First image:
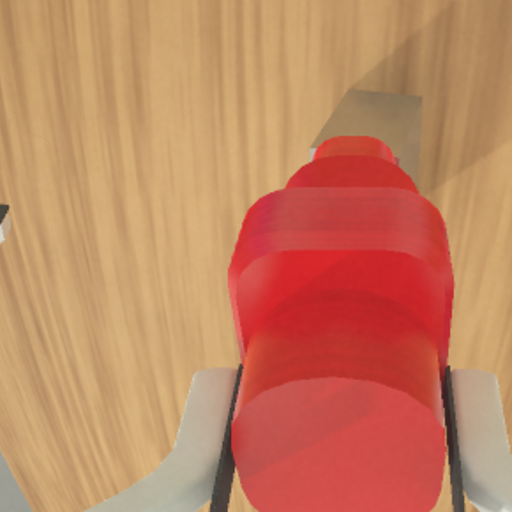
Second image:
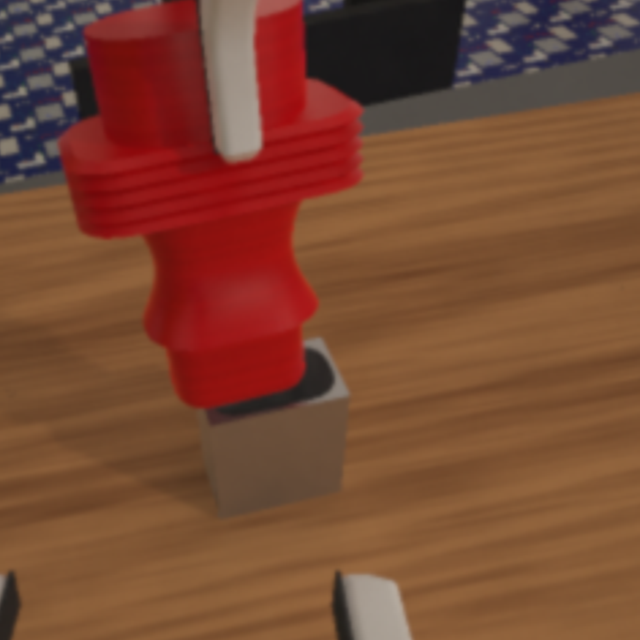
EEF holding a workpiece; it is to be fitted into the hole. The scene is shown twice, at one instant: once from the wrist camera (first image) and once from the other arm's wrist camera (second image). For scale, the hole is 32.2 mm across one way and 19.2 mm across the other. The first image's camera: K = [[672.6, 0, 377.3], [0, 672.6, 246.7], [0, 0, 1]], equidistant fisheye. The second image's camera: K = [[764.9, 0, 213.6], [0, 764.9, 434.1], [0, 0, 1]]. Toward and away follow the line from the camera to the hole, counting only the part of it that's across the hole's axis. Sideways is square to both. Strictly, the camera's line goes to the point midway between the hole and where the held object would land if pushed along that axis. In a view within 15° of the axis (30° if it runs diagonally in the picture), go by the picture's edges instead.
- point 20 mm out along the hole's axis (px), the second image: (266, 317)
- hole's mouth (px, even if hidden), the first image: (353, 215)
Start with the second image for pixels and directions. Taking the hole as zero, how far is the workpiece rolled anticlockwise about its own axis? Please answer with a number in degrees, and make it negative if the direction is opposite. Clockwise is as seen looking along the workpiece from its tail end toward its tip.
1.4
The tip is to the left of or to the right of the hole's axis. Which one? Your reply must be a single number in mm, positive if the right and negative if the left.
-7.4
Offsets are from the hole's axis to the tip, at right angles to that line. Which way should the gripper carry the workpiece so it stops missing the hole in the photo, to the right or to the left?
It should carry it to the right.
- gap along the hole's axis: 2.0 mm
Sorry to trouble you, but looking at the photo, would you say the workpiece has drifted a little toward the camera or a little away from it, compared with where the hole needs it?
toward
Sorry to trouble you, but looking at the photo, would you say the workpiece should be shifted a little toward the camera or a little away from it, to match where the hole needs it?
away
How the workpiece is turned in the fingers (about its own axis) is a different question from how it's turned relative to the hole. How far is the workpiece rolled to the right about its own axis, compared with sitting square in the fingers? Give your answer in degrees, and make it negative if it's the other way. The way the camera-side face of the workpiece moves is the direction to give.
0.0
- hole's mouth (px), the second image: (268, 379)
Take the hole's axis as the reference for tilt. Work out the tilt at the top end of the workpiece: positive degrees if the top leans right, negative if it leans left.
-3.1°
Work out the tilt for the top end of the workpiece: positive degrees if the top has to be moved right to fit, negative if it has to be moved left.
+3.1°
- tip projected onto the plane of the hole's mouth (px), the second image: (238, 384)
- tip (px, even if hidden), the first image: (354, 193)
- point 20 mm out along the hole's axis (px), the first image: (333, 261)
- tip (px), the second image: (238, 378)
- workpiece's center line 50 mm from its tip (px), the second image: (212, 177)
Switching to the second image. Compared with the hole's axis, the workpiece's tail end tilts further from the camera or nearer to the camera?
further
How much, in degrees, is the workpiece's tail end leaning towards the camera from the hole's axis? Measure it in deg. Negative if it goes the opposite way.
-11.0
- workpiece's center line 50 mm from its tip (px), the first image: (346, 334)
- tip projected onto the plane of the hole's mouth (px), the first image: (356, 189)
